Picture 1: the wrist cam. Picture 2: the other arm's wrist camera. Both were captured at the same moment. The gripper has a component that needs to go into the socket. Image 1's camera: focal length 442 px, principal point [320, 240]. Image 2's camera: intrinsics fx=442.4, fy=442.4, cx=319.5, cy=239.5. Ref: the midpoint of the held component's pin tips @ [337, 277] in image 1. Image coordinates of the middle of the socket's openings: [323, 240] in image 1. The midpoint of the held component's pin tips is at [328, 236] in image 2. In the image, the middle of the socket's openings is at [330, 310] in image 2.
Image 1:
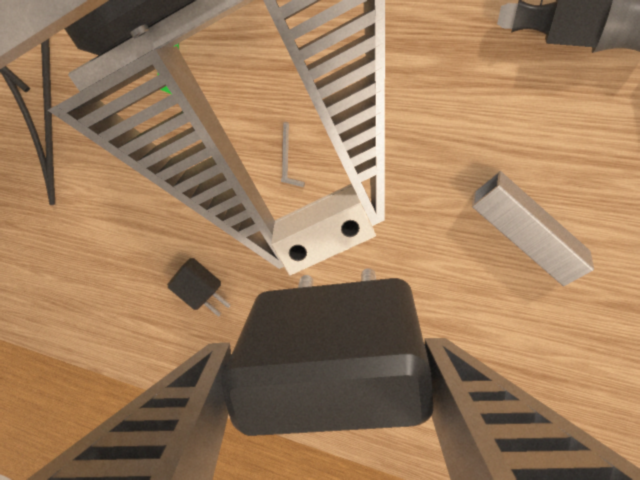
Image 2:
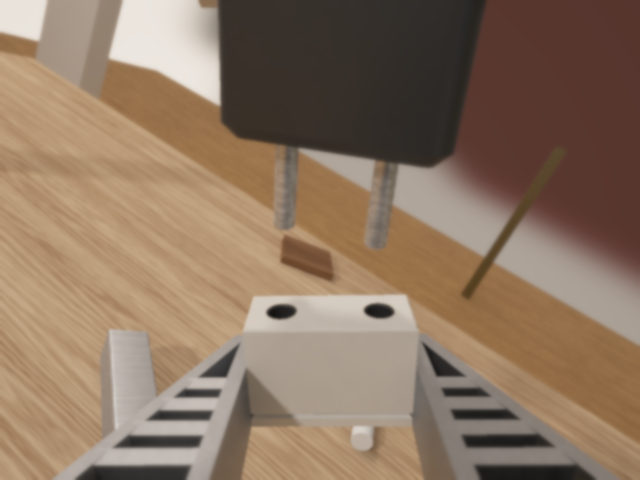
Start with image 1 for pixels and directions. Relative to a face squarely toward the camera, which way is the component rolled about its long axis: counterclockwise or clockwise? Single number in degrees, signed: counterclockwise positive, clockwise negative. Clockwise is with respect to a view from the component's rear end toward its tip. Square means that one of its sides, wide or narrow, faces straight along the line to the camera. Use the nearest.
13
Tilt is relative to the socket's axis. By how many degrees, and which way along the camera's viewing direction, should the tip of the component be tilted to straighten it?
2° toward the camera
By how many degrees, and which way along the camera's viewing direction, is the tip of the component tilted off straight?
2° away from the camera
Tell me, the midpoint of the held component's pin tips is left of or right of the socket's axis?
Right
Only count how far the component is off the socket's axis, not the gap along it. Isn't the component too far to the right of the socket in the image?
Yes
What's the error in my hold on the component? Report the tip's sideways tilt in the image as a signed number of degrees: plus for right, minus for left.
6°
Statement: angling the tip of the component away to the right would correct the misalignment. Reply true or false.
false
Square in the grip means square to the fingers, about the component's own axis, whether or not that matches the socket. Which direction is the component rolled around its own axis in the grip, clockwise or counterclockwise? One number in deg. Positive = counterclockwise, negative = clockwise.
7
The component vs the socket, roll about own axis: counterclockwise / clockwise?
Clockwise
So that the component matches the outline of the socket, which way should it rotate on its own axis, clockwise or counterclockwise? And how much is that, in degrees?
Counterclockwise, 17°
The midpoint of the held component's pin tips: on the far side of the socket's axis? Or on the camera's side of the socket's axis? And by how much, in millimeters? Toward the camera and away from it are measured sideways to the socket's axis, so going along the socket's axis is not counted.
Far side, 7 mm
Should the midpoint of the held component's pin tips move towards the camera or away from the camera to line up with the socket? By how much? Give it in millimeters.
Towards, 7 mm
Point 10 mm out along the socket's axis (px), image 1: [325, 254]
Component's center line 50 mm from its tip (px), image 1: [326, 389]
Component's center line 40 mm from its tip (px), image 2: [348, 12]
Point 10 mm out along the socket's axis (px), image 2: [329, 264]
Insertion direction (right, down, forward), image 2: [0.02, 0.93, 0.37]
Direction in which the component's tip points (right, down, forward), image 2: [-0.07, 0.90, 0.44]
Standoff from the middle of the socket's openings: 13 mm
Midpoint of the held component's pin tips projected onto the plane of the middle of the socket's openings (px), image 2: [328, 292]
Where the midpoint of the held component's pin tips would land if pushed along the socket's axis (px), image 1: [334, 259]
